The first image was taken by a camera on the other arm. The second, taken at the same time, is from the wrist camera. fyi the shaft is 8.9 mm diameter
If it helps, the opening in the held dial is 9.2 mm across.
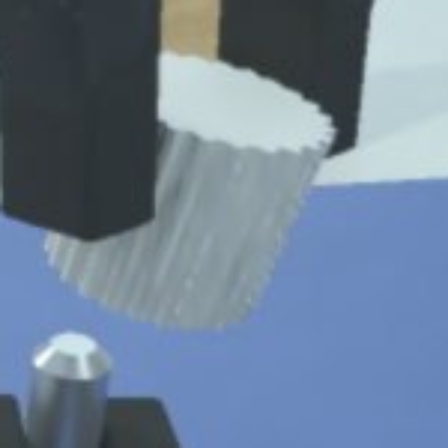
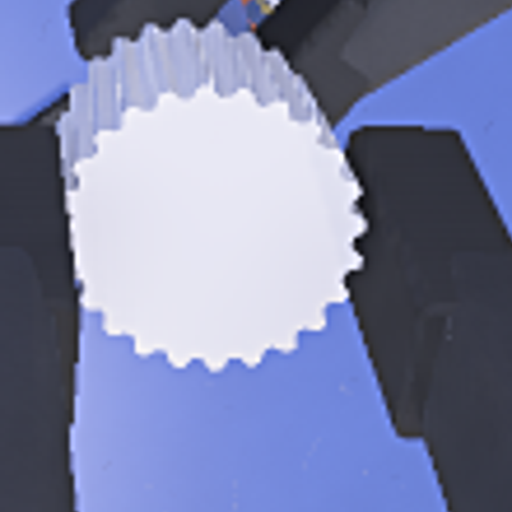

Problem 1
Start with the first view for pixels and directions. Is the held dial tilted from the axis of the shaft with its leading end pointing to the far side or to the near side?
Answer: far side
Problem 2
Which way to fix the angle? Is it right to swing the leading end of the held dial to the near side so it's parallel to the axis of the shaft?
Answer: yes
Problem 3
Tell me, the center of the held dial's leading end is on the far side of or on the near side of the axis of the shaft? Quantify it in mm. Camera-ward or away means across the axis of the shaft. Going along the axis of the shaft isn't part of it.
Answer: 3 mm to the far side
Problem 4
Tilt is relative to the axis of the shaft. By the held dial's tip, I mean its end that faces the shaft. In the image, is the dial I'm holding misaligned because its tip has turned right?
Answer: No
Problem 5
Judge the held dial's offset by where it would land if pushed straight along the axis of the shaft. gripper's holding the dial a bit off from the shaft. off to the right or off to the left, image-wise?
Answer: to the right
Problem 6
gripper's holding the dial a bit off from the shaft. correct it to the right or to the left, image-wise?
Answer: to the left
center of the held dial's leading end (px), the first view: (148, 268)
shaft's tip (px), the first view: (73, 344)
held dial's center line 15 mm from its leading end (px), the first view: (195, 146)
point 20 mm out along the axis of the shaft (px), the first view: (94, 179)
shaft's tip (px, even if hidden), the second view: (239, 131)
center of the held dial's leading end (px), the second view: (187, 145)
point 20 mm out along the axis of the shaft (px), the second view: (276, 248)
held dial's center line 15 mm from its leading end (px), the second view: (203, 205)
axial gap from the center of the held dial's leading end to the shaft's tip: 9 mm
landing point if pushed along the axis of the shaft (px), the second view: (175, 95)
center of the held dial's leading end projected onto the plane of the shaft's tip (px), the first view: (137, 342)
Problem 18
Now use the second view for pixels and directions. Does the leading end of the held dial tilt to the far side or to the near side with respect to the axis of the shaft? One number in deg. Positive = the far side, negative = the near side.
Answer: 11
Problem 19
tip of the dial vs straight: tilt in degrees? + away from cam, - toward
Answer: +11°
